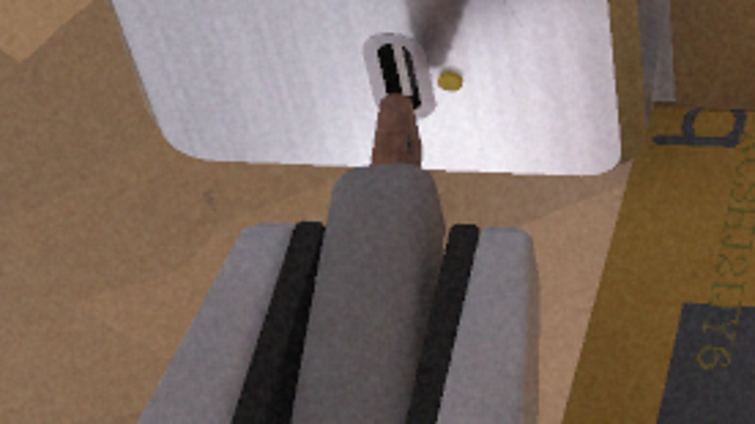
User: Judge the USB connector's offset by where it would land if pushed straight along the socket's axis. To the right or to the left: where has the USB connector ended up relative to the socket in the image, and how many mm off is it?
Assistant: To the right, 1.3 mm
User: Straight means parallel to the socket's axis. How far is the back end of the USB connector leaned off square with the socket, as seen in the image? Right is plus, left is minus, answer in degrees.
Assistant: 7°
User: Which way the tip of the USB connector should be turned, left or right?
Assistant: It should be turned to the right.
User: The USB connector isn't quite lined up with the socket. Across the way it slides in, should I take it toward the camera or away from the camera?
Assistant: toward
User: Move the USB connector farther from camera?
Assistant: No
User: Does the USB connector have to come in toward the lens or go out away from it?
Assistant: in
